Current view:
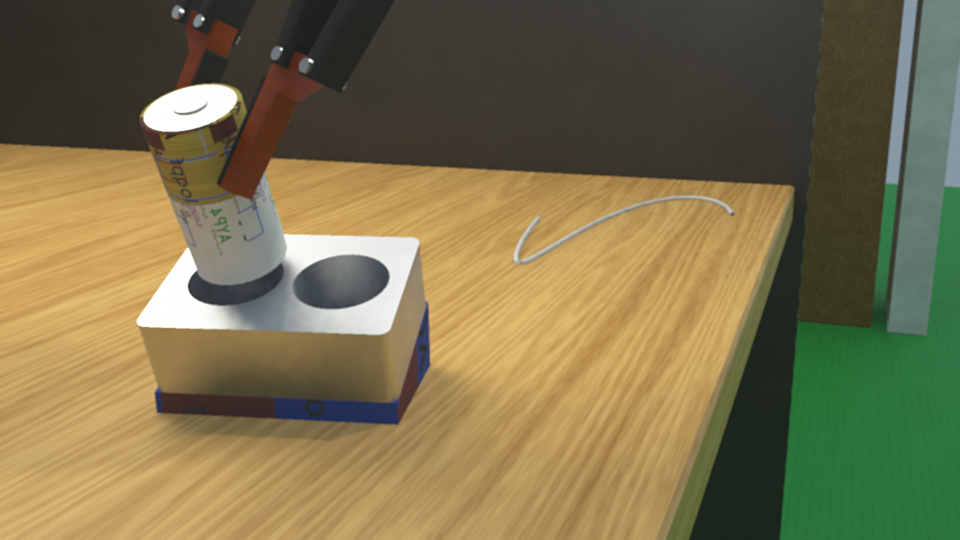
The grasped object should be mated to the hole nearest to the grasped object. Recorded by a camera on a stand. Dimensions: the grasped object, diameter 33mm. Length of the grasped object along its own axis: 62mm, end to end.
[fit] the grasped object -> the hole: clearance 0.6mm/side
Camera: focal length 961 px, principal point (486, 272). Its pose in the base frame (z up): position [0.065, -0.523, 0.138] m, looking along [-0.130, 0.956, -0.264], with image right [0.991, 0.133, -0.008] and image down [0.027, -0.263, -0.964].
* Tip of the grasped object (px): (242, 256)
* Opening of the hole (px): (235, 277)
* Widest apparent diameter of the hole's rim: 98 px
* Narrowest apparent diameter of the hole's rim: 51 px
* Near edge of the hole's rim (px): (241, 303)
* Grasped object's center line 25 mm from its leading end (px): (222, 199)
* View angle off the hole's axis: 57.8°
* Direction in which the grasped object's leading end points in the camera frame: [0.12, 0.78, 0.61]
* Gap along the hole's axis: 4.6 mm
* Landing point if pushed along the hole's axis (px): (244, 267)
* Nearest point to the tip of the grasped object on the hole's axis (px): (233, 267)

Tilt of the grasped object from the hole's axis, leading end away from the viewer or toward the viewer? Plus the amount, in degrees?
2.6° away

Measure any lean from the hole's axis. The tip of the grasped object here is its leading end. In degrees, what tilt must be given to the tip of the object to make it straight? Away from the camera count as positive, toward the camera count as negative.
-2.6°

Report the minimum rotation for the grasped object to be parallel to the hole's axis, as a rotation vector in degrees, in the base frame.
[-4, 3, 1]

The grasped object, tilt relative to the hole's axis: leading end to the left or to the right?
Right

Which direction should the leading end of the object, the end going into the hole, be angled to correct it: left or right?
left

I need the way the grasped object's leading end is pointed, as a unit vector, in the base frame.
[0.06, 0.40, -0.92]

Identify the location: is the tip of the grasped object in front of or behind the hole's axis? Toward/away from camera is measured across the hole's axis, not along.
Behind

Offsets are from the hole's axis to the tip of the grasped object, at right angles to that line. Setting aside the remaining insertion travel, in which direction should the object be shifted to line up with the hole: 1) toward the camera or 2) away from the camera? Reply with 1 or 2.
1

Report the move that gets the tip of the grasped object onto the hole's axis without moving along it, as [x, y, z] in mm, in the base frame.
[-1.1, -6.2, -2.1]
